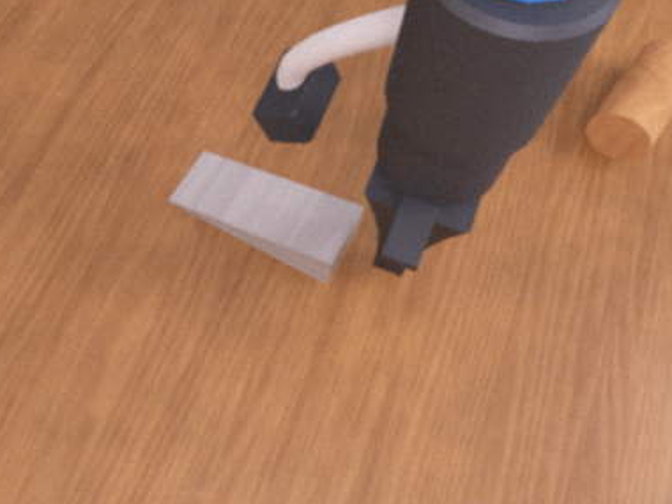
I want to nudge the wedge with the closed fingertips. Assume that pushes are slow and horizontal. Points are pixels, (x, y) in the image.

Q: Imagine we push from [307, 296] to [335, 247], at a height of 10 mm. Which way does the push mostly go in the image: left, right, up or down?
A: up

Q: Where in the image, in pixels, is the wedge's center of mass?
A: [284, 218]

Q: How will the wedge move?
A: It slides, and turns counterclockwise by about 25° (seen from above).
